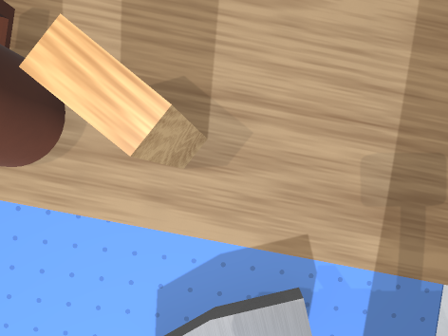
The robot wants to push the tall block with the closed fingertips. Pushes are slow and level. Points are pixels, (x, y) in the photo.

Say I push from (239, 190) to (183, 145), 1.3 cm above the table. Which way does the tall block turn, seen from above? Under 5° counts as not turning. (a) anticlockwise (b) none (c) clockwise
b
